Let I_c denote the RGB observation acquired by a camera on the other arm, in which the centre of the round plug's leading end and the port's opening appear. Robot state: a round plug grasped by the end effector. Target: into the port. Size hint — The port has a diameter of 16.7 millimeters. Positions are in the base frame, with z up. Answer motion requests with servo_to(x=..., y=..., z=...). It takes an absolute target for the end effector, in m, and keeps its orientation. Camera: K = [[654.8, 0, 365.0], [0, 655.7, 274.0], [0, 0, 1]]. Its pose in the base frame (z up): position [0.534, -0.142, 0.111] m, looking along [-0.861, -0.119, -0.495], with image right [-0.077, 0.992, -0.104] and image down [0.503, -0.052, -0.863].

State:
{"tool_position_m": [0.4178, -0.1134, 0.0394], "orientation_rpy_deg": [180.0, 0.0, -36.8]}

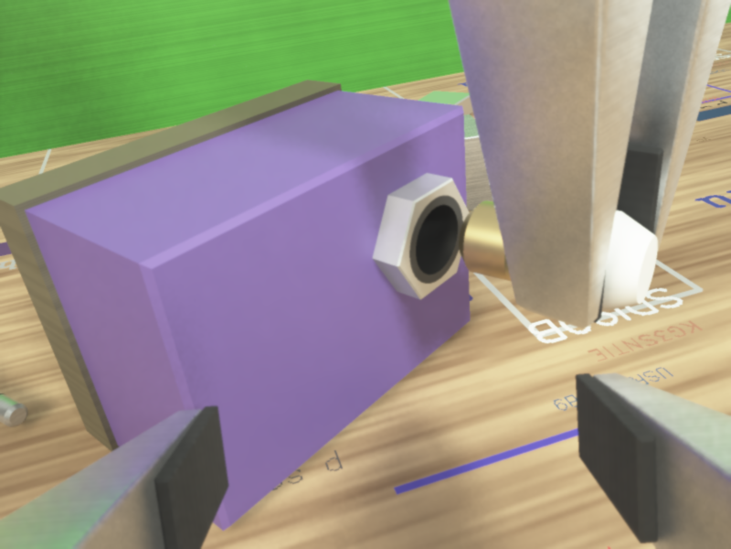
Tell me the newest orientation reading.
[180.0, 0.0, -36.8]
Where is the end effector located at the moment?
[0.4178, -0.1134, 0.0394]
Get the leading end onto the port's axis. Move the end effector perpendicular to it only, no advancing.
servo_to(x=0.4178, y=-0.1134, z=0.0358)
